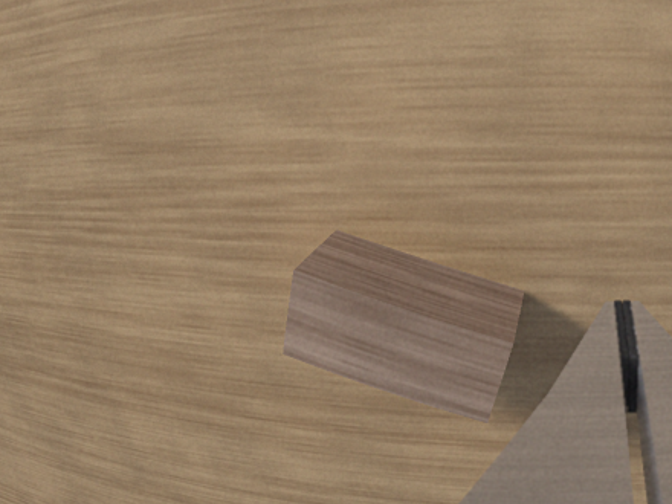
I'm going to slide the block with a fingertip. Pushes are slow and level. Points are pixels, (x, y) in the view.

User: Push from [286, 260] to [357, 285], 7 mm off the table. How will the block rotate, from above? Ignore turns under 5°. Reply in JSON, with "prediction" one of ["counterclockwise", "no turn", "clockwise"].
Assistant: {"prediction": "no turn"}
